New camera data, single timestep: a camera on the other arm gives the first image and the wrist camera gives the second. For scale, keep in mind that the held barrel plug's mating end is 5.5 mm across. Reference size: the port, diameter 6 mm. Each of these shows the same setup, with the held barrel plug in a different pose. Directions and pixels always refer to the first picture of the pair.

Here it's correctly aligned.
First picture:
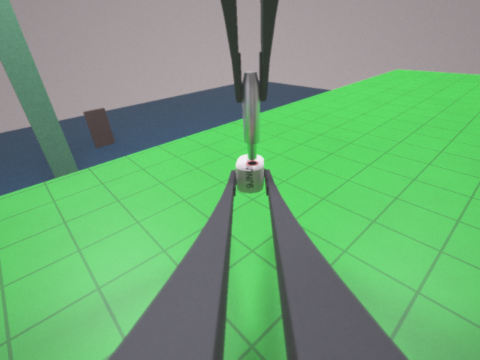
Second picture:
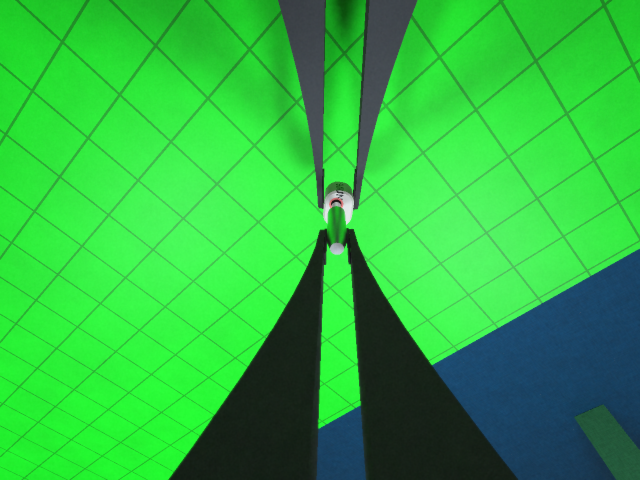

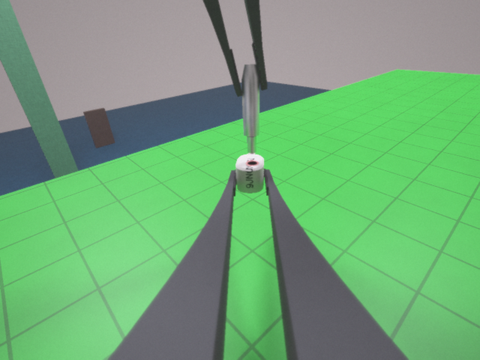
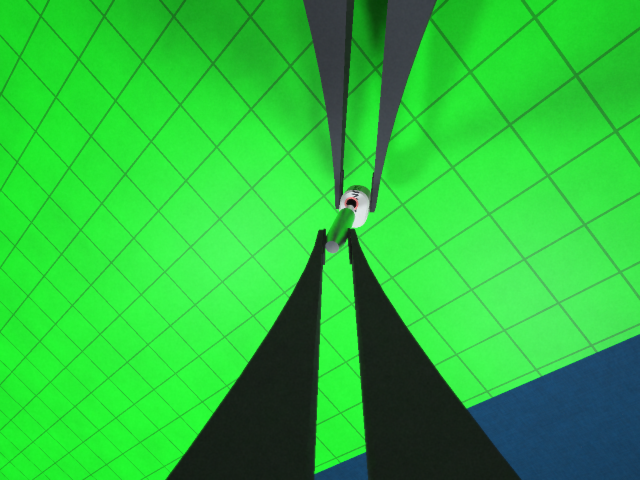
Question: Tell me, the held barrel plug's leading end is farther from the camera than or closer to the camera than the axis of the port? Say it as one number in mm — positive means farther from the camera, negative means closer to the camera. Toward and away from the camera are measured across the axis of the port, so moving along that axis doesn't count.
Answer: 1.5
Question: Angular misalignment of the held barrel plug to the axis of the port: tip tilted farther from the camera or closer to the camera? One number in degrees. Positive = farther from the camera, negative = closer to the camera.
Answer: -5.8
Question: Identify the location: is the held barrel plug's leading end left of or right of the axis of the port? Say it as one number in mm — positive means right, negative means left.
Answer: -0.2
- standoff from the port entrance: 5.7 mm

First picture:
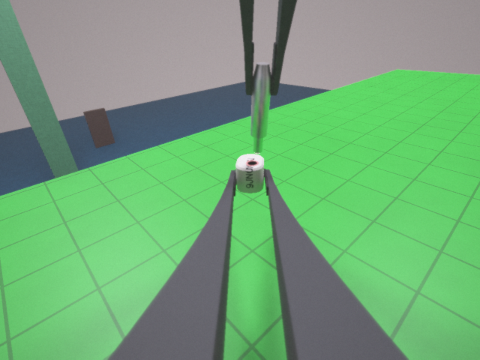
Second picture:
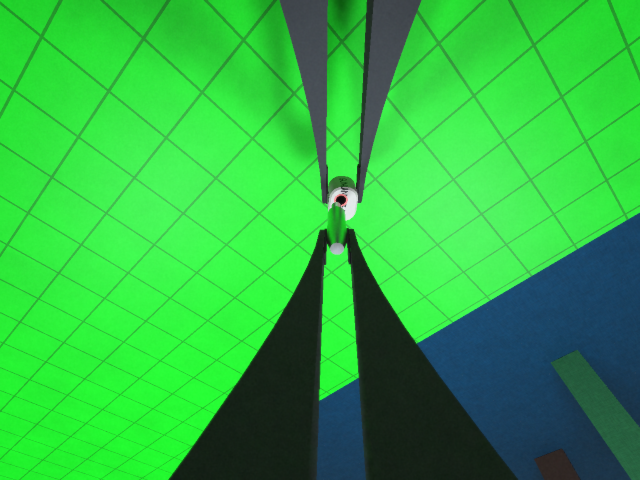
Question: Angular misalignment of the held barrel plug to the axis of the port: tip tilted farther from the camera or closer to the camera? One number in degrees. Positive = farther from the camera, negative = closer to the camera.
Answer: 5.8
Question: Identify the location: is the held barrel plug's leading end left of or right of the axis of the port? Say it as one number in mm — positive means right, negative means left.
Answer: 3.1
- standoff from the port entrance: 6.9 mm

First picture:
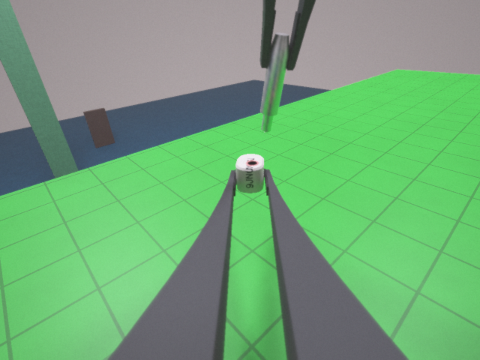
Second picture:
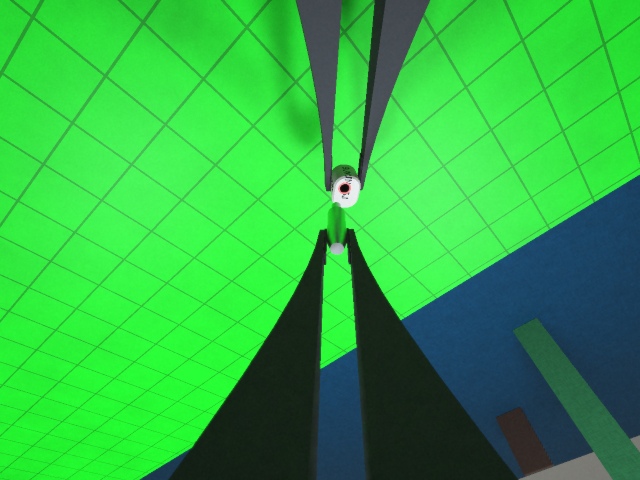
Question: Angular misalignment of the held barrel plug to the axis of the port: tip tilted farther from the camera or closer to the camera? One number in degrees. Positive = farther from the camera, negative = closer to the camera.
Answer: 9.2
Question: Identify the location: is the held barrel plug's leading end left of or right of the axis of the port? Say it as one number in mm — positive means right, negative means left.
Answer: 7.7
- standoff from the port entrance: 19.4 mm

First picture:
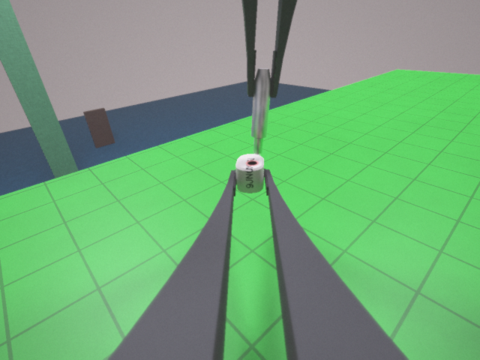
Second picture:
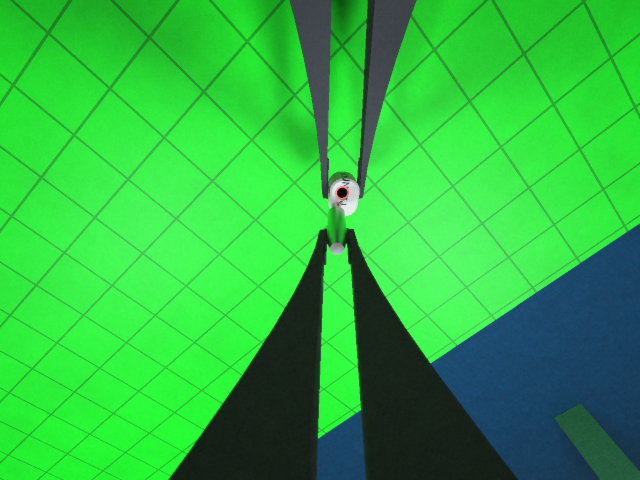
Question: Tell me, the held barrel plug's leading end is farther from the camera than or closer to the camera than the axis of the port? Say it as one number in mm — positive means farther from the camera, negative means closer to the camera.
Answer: 6.9
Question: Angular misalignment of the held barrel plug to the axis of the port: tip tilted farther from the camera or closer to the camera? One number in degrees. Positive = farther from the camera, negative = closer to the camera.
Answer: -2.9
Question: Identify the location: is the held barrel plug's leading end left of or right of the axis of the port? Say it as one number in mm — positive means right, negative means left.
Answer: 3.1
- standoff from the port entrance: 3.0 mm
